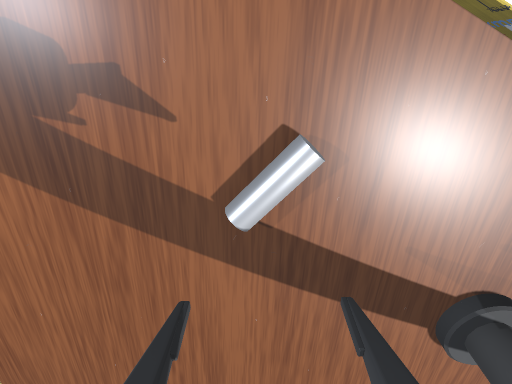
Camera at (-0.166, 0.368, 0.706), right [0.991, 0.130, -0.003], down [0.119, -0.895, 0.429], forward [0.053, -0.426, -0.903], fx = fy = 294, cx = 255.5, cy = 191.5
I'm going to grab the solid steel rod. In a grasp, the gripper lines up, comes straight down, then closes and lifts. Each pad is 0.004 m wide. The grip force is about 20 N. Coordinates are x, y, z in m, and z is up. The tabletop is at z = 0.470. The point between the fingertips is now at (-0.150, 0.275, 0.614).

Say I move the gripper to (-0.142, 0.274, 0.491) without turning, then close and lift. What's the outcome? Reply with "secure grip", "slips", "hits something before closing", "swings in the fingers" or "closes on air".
slips
